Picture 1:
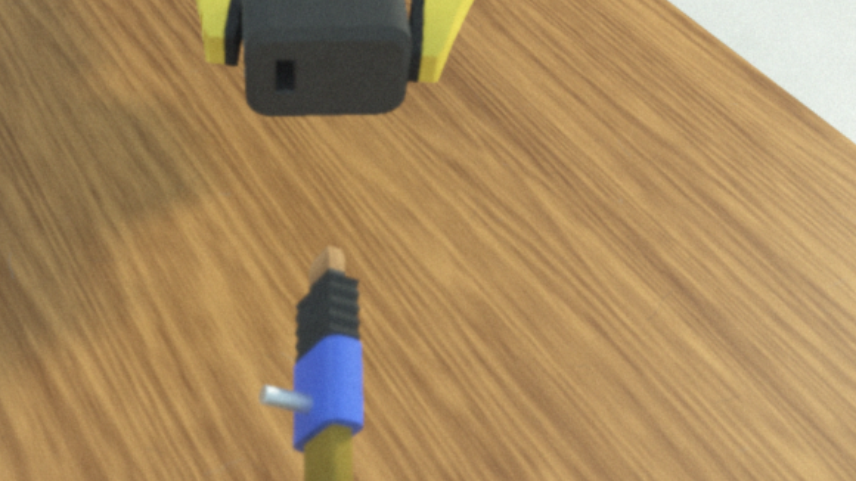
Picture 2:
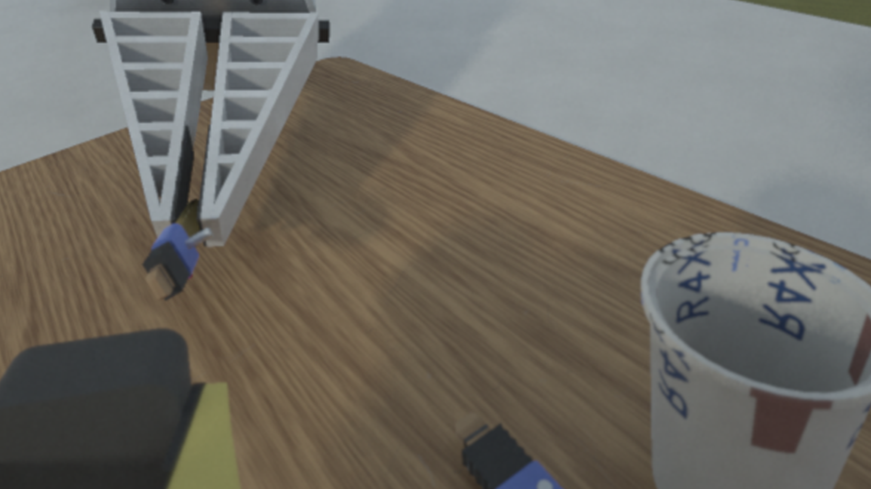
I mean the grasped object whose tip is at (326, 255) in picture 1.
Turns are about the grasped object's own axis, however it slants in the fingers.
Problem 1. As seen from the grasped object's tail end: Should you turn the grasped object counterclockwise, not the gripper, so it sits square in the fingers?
Yes
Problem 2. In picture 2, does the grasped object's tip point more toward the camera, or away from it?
Toward
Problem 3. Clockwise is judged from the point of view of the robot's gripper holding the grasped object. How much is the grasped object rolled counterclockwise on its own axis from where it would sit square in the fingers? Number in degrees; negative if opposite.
-28.4
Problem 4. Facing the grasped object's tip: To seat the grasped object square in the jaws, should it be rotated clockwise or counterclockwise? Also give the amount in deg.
28.4° clockwise
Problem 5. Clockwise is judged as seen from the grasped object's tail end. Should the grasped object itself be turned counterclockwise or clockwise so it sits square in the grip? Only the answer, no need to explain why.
Counterclockwise
